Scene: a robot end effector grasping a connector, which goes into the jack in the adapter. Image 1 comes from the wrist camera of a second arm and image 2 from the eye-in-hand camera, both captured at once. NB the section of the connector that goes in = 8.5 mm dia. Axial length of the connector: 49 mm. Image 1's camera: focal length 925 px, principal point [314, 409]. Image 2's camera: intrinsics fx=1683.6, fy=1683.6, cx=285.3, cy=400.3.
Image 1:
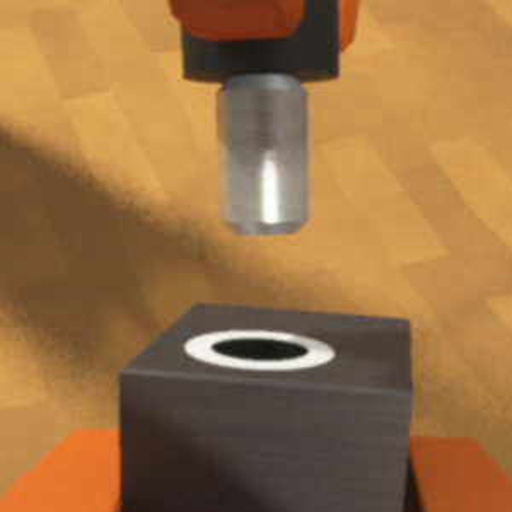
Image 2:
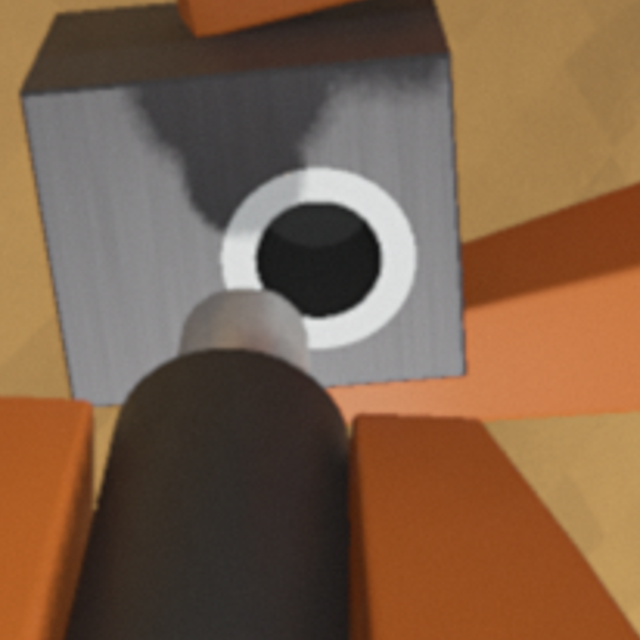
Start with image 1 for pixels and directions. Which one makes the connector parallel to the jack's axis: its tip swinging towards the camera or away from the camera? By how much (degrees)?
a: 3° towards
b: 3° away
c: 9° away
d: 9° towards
b

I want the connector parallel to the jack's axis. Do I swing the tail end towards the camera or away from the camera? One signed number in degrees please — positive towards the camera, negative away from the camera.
+3

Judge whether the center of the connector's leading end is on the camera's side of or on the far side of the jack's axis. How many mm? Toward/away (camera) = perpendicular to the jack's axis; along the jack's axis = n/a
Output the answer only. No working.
5.1 mm to the far side

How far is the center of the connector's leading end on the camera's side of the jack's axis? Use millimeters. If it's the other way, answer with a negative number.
-5.1

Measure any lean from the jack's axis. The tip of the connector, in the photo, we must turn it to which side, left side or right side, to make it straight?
left

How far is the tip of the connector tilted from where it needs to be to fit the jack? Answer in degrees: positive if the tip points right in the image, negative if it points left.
+4°

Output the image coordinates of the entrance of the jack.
[259, 349]

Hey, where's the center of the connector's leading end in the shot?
[265, 233]

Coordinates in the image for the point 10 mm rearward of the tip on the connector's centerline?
[262, 123]

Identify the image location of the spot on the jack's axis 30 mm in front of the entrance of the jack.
[274, 1]

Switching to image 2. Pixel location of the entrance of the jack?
[318, 260]

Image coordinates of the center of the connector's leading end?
[246, 334]

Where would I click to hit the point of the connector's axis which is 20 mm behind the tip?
[224, 509]

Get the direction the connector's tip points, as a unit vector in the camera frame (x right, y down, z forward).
[0.04, -0.53, 0.85]

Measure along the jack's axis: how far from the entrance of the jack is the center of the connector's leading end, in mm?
10.1 mm

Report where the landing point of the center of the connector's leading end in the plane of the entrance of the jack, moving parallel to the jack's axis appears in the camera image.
[249, 274]

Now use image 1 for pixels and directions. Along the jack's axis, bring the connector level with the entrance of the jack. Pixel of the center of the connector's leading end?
[261, 336]

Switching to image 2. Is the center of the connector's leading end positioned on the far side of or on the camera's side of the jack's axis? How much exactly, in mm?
1.1 mm to the far side

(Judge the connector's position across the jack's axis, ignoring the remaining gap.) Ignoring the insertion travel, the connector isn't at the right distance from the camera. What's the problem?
It's too far from the camera.
